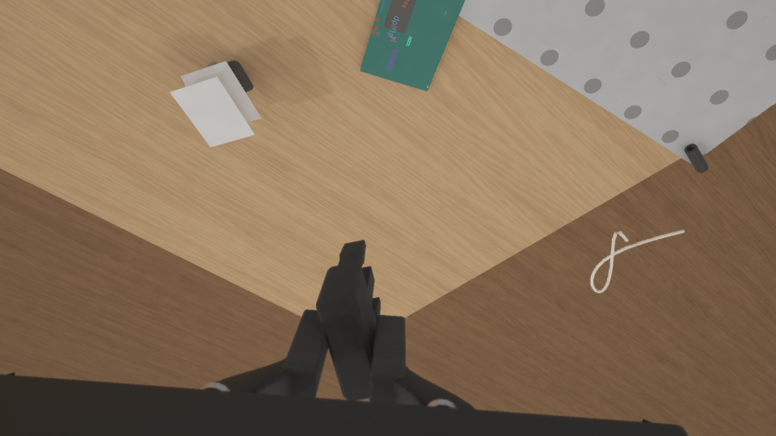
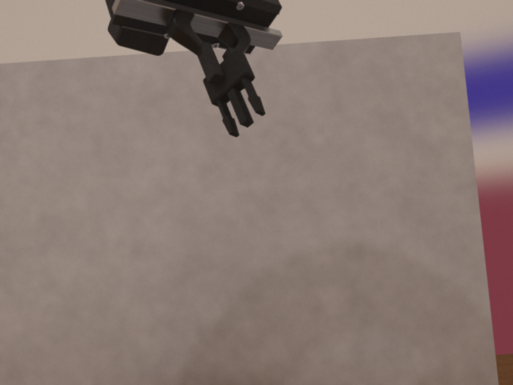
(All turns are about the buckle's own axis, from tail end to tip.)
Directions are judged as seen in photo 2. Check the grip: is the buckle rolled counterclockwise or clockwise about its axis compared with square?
Clockwise

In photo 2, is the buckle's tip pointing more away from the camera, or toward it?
Toward
